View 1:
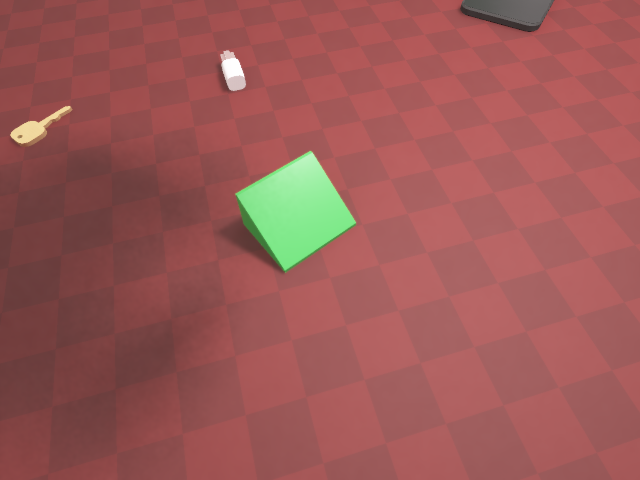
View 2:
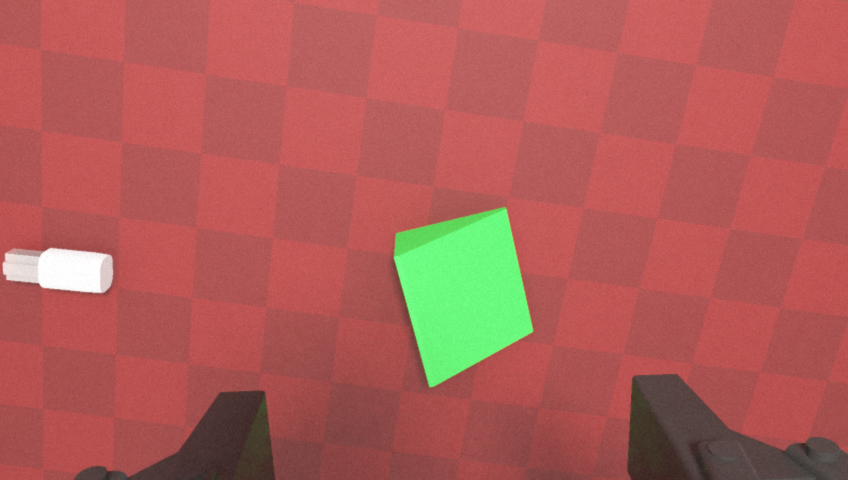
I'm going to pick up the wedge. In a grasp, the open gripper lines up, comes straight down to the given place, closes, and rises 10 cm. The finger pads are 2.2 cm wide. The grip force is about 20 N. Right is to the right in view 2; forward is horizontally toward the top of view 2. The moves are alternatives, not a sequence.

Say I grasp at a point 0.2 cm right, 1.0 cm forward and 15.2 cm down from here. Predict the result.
The fingers miss it, and close on air.

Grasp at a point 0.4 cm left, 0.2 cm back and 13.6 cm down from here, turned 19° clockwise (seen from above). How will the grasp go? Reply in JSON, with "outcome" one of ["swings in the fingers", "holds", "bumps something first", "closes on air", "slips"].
{"outcome": "closes on air"}
